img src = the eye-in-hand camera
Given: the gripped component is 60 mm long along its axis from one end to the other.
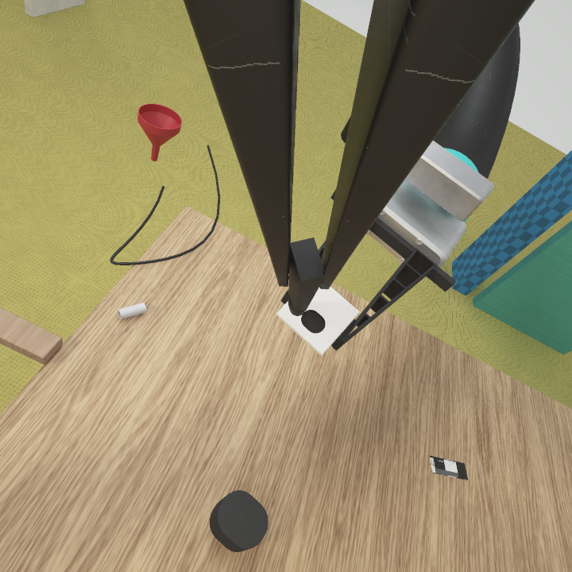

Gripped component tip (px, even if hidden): x=296, y=306
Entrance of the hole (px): x=313, y=321
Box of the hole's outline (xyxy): [301, 310, 324, 332]
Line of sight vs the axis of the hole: 5 degrees
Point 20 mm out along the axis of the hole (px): x=314, y=317
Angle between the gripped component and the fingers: 2 degrees
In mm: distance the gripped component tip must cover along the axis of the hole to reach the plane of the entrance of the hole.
Hard to tell from nearly end-on: roughly 8 to 30 mm. A side view would settle it.
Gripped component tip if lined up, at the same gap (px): x=313, y=319
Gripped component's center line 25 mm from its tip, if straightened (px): x=295, y=299
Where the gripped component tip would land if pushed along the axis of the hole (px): x=296, y=309
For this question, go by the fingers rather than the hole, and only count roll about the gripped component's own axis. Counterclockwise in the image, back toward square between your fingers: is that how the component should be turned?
No
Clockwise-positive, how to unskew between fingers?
+19°
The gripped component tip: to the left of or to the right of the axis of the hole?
Left
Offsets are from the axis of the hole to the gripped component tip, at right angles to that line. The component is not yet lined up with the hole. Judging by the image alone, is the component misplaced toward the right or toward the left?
Toward the left
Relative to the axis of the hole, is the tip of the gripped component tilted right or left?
Left
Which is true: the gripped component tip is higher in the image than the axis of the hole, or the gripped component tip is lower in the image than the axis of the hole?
Higher
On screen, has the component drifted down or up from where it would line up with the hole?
Up
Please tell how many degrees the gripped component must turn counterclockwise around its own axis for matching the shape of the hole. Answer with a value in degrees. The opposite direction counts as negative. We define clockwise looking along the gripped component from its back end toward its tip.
33
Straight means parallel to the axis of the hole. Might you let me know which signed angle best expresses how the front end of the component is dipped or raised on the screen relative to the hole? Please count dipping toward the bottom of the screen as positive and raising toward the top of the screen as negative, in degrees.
+9°
